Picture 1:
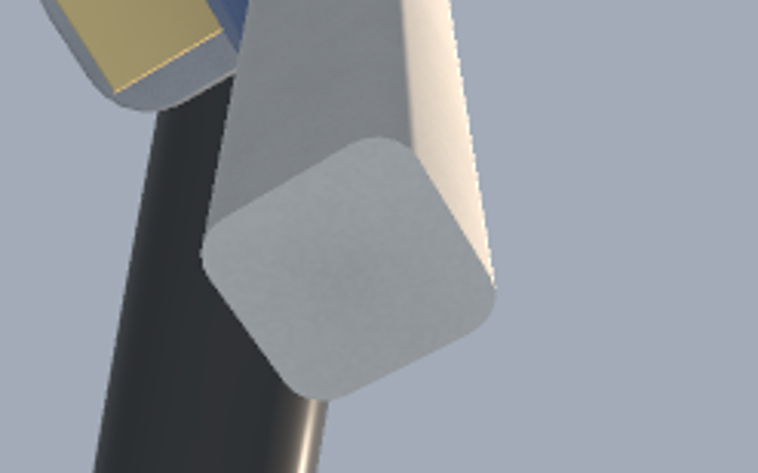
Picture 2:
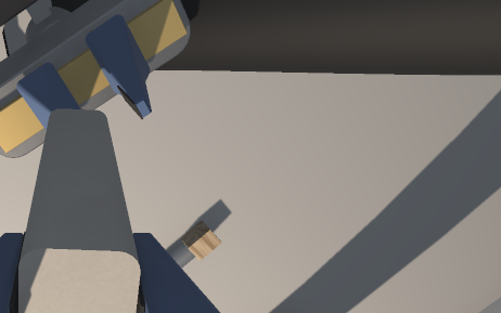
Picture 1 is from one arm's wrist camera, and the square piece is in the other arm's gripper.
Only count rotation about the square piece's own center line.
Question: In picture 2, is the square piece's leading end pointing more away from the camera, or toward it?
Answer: away

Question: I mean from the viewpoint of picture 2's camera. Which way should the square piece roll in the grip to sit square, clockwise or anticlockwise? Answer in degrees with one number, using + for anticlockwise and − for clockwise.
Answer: 2
